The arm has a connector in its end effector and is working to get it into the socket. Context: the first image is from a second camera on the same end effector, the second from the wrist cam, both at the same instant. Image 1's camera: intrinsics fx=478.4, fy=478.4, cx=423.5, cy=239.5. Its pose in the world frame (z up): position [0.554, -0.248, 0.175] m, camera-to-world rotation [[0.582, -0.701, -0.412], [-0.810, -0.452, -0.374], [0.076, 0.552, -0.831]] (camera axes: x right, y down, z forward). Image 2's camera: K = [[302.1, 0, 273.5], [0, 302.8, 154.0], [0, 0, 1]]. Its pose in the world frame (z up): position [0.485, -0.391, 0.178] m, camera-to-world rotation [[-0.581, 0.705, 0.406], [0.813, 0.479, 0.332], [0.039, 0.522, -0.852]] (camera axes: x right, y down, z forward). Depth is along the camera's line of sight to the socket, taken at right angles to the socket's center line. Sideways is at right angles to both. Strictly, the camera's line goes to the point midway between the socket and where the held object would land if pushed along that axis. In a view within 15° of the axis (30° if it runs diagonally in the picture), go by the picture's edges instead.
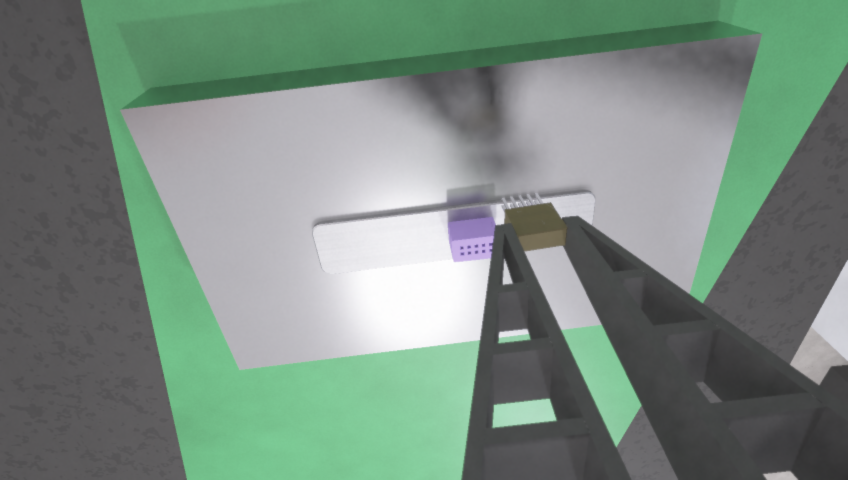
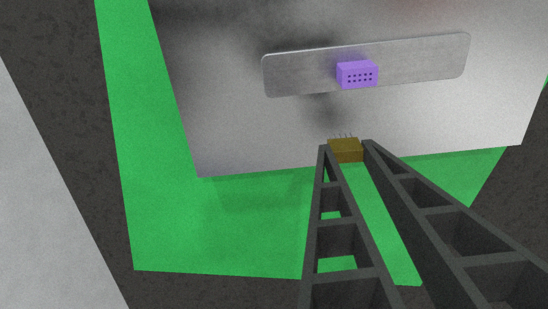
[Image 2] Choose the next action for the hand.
Swing the connector's back end 4° right and 3° toward the bottom of the picture, pivoting on its tip. Shift the connector 0.010 m right and 0.025 m toward the top of the picture. Then slide it straight in.
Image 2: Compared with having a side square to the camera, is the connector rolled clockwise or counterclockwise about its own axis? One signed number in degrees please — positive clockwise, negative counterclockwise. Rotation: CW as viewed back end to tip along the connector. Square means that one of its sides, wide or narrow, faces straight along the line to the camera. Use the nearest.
19
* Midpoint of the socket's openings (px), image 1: (476,249)
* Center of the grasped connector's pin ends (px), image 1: (519,199)
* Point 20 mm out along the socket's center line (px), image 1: (487,285)
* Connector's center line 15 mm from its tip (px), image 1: (535,228)
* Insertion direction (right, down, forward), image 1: [-0.08, -0.55, 0.83]
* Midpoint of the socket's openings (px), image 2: (359,78)
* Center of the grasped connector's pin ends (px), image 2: (339,136)
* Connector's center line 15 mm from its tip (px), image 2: (344,150)
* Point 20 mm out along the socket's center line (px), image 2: (373,92)
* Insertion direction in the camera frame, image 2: [-0.04, -0.52, 0.85]
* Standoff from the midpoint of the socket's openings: 0.011 m
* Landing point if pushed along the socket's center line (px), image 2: (334,126)
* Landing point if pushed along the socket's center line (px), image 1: (510,183)
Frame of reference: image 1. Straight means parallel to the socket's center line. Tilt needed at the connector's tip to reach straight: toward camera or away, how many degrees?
Away, 5°
